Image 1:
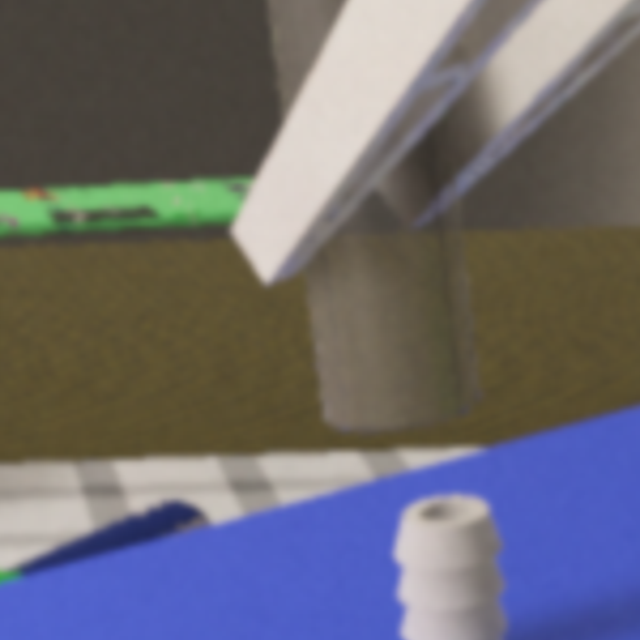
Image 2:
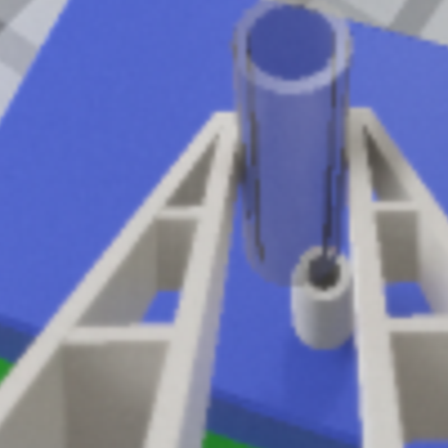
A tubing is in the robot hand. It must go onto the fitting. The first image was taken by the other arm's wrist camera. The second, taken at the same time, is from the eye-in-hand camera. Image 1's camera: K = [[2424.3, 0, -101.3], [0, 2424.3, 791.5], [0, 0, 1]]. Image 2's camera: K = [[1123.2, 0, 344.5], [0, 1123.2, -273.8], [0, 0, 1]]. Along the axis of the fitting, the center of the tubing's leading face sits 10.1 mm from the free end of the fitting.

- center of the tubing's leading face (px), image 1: [402, 410]
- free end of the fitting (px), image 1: [445, 511]
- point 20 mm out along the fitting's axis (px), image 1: [427, 278]
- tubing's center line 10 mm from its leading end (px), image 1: [387, 288]
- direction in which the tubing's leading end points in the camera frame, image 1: [0.20, 0.91, 0.37]
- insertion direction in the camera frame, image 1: [0.17, 0.88, 0.44]
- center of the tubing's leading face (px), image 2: [293, 238]
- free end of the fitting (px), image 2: [323, 272]
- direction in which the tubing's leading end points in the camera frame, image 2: [-0.03, 0.79, 0.61]
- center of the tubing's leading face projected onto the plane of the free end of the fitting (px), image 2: [295, 272]
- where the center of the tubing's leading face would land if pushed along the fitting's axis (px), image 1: [412, 526]

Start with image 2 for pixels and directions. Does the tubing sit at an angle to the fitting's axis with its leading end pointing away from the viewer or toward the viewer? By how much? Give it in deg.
4 deg toward

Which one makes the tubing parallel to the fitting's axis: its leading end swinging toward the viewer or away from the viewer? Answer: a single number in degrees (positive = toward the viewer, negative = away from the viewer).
-4

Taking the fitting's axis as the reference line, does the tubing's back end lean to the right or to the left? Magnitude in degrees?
1 deg right

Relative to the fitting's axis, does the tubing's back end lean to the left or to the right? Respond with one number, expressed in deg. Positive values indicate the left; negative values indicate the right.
-1
